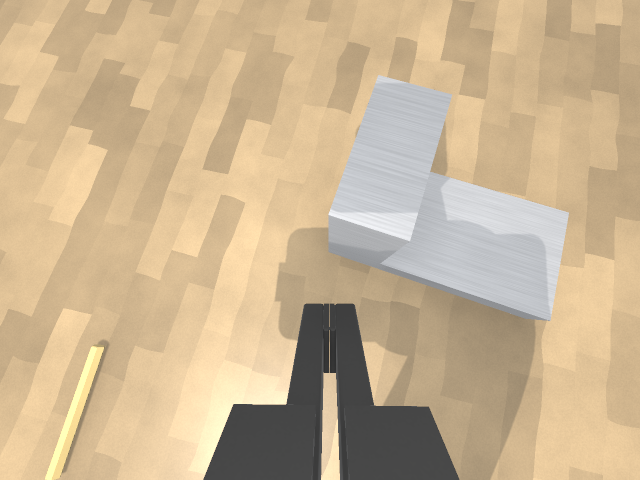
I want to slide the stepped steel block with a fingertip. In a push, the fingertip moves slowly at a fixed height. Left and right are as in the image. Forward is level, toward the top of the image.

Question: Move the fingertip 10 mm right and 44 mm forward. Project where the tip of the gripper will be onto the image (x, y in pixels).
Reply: (351, 221)

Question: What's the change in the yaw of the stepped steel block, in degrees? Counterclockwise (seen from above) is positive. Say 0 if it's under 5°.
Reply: -14
